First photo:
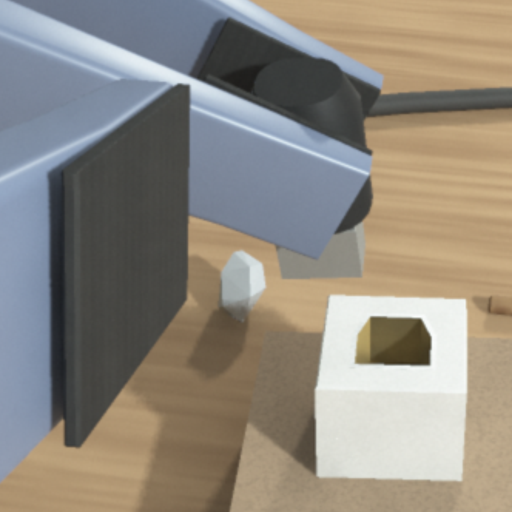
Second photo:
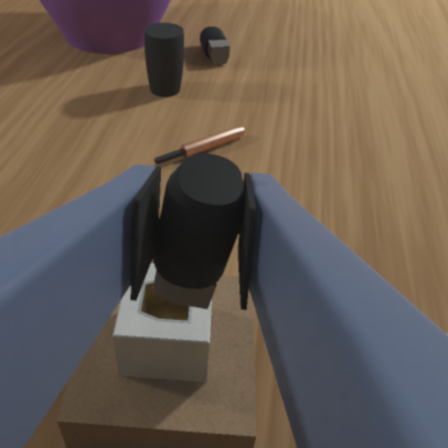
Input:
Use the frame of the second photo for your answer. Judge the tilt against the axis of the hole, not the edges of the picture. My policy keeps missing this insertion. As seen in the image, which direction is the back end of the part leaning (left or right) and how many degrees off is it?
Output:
Right, 8.2 degrees

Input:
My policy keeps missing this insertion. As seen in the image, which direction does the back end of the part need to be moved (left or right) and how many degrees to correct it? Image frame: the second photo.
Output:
Left, 8.2 degrees

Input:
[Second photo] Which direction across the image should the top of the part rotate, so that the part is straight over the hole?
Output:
Left

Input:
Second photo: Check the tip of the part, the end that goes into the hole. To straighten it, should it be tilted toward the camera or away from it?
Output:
Toward the camera

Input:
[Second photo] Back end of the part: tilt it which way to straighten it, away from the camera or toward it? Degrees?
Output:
Away from the camera, 6.2°

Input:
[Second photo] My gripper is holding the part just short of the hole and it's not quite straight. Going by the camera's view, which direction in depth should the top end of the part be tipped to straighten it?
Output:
Away from the camera

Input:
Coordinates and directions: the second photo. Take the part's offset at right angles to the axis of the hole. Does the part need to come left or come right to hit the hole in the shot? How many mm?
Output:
Left, 4 mm

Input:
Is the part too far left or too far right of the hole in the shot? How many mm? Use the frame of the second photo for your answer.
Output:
Right, 4 mm

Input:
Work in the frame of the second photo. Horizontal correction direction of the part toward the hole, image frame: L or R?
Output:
L

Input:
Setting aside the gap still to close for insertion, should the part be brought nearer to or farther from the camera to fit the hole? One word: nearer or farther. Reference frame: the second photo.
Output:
farther
